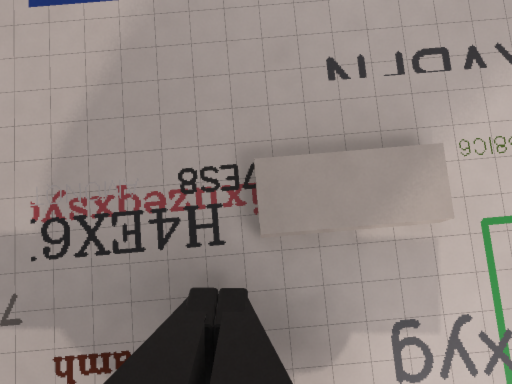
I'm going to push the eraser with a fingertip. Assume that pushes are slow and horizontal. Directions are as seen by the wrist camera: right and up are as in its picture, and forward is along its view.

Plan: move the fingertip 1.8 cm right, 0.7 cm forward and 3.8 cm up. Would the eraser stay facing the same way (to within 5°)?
No

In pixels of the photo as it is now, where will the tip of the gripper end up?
(284, 181)

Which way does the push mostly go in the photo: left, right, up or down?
up

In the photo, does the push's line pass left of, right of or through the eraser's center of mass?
Left of it
